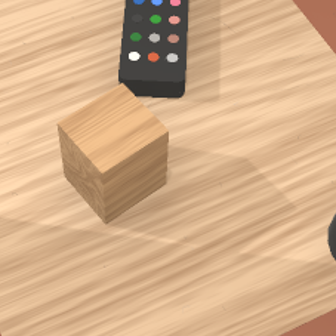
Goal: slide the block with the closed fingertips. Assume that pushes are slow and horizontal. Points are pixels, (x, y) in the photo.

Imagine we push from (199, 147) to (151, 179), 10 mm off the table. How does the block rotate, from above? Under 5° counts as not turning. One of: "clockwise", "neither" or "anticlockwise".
clockwise
